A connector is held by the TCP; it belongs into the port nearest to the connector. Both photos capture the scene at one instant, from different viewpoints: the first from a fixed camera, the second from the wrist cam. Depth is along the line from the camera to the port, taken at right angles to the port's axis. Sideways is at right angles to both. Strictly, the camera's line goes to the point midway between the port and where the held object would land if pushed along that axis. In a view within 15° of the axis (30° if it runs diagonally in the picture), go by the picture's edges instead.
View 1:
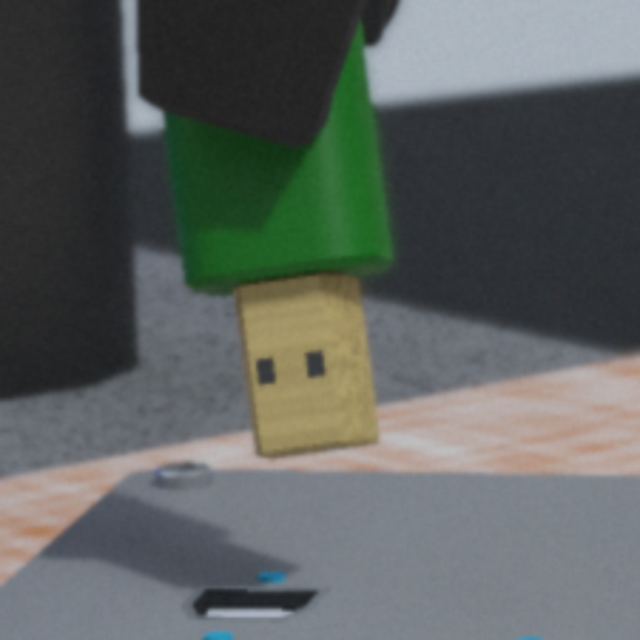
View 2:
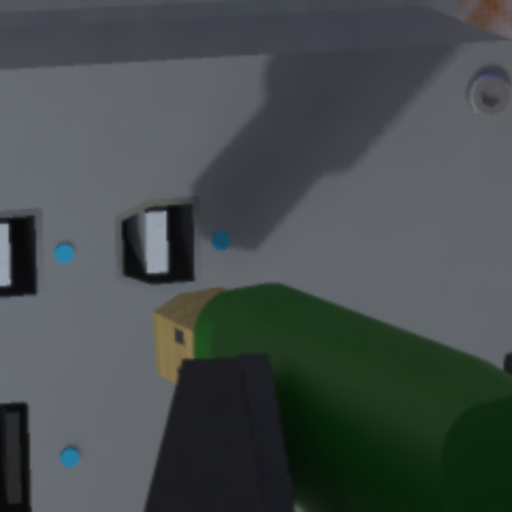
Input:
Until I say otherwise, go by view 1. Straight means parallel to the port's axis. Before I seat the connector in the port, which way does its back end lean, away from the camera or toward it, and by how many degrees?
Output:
Away from the camera, by 16 degrees.

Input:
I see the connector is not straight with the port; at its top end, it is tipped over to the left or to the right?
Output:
It is tipped to the left.

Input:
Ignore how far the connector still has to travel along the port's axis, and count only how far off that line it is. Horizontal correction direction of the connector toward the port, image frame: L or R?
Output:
L

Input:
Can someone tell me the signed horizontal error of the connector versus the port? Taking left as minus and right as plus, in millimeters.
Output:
+5 mm

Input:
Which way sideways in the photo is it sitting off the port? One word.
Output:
right

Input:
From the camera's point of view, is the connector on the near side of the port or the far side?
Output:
The near side.

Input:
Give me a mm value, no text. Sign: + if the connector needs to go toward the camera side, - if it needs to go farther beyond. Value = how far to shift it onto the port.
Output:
-1

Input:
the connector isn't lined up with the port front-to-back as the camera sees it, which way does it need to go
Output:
back, away from the camera
